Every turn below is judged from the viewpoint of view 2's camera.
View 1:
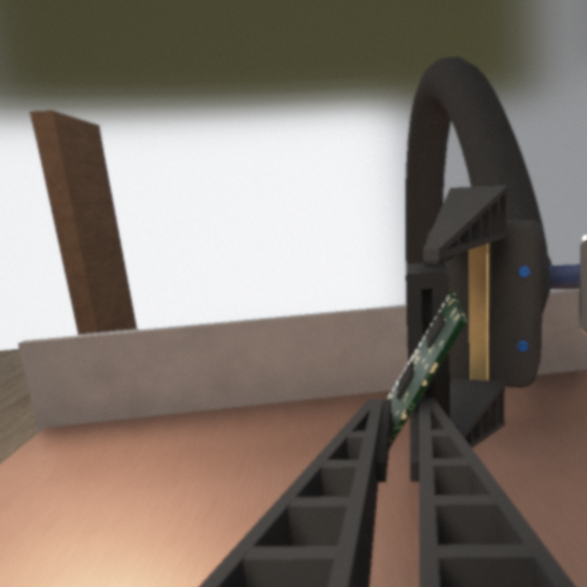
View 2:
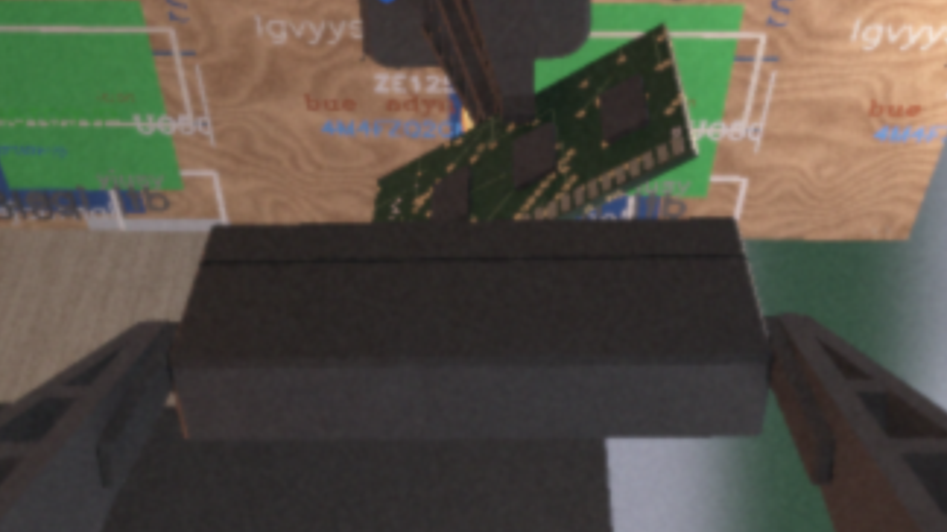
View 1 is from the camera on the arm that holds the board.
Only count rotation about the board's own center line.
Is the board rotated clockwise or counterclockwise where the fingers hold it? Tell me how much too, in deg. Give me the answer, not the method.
31 degrees counterclockwise
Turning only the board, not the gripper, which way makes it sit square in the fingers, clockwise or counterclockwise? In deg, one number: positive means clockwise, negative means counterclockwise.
+31
